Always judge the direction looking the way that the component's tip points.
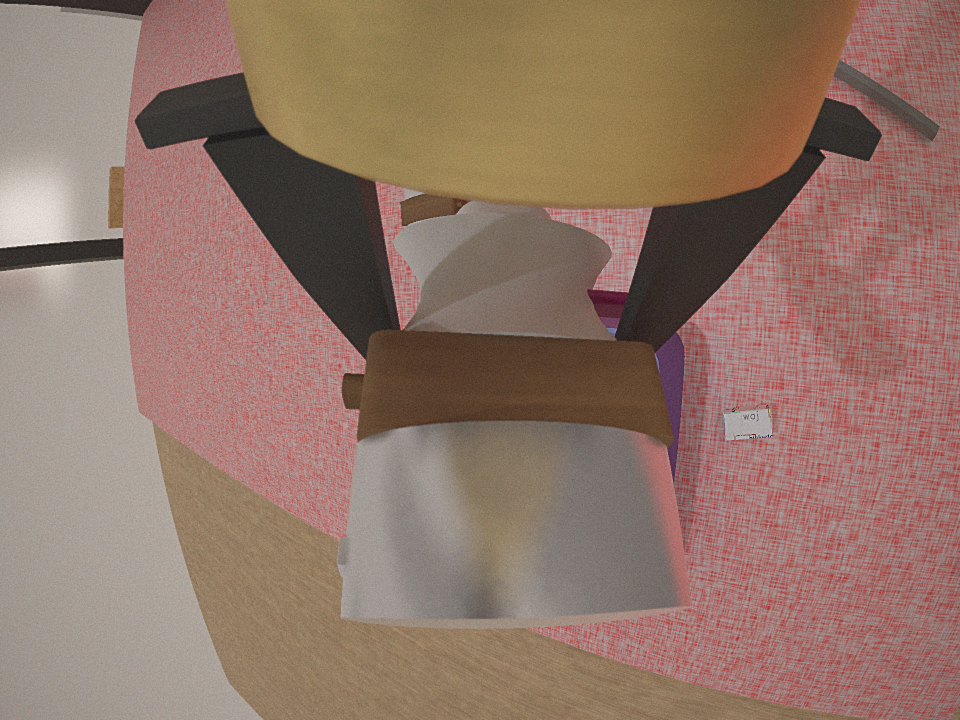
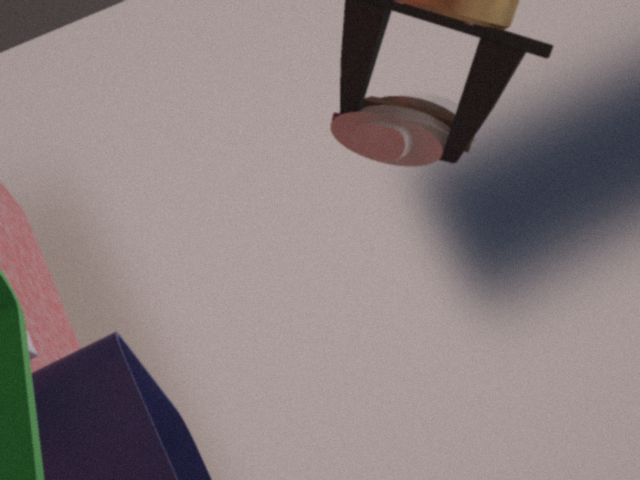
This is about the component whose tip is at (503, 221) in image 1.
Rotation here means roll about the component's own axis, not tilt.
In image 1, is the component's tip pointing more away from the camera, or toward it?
Away
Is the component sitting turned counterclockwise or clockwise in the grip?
Clockwise
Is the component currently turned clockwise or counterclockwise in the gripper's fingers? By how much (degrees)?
Clockwise, 5.2°
